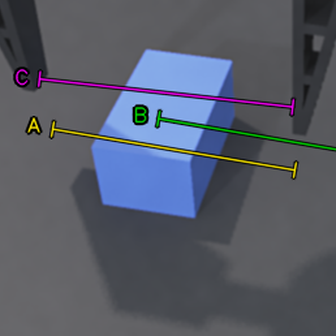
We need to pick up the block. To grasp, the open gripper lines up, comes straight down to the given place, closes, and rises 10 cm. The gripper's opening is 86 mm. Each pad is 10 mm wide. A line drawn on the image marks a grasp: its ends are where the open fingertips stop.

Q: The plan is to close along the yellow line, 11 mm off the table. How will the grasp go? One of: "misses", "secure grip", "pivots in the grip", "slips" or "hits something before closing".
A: secure grip
